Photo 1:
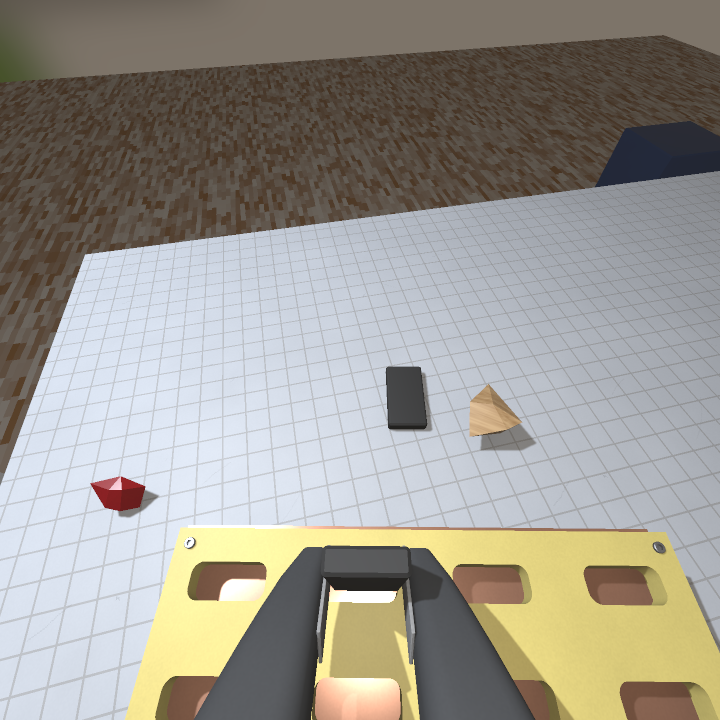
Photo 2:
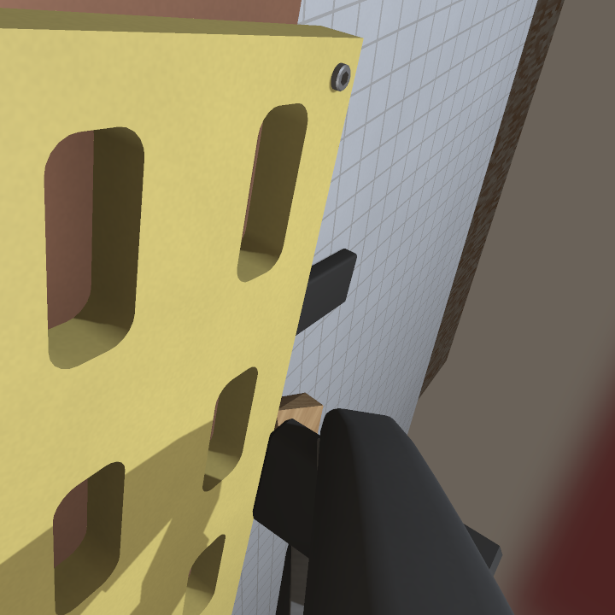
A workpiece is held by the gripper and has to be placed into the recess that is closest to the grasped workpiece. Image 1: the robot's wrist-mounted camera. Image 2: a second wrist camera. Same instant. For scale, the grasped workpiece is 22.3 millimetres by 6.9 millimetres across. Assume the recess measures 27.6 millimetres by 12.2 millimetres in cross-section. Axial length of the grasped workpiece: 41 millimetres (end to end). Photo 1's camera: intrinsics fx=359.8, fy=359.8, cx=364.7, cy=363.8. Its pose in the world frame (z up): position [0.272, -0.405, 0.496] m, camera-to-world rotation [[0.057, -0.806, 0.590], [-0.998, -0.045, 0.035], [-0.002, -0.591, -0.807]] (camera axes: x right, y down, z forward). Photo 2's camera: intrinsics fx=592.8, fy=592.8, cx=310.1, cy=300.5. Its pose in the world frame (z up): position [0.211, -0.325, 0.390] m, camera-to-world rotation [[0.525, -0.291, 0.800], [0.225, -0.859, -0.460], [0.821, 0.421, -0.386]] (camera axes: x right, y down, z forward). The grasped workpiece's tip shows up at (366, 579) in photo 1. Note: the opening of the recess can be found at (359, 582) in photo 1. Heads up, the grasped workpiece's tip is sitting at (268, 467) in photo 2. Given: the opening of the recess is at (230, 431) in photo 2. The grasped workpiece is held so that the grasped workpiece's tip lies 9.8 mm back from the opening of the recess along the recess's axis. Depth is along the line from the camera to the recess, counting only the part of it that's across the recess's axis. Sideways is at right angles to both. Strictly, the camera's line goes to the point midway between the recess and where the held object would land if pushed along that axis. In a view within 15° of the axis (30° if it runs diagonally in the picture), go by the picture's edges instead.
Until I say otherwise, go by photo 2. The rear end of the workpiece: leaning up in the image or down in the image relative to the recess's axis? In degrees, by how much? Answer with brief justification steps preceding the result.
Tip at (268, 467)
10 mm back along its center line: (313, 496)
If it were straight, that would be at (313, 496)
The difference has a component of 0.0 px down in the image
At about 5.79 px/mm, that's 0.0 / 5.79 = 0.0 mm
Its rear end leans asin(0.0 / 10) = 0° that way
Final answer: 0°
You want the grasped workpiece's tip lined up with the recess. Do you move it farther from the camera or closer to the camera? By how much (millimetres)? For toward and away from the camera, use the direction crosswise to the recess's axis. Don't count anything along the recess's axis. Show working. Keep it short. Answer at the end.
Tip at (268, 467), recess at (230, 431)
Gap along the axis ≈ 9.8 mm
Pushed straight in, it lands at (228, 440)
Its miss has a component of 3.8 px farther from the camera
Scale that way ≈ 2.04 px/mm
Offset = 3.8 / 2.04 = 1.9 mm
Final answer: Closer, 1.9 mm
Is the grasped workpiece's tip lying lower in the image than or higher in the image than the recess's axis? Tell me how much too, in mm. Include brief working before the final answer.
Tip at (268, 467), recess at (230, 431)
Gap along the axis ≈ 9.8 mm
Pushed straight in, it lands at (228, 440)
Its miss has a component of 8.7 px down in the image
Scale that way ≈ 5.42 px/mm
Offset = 8.7 / 5.42 = 1.6 mm
Final answer: Lower, 1.6 mm
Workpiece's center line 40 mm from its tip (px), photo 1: (366, 561)
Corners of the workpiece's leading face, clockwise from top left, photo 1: (336, 570), (396, 570), (396, 588), (335, 587)
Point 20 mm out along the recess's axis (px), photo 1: (358, 575)
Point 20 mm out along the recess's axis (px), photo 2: (316, 488)
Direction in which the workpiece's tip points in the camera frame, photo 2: [-0.82, -0.42, 0.39]
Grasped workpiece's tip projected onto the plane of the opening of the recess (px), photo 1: (366, 582)
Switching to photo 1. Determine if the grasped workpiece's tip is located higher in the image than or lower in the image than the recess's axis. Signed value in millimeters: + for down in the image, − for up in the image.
0.0
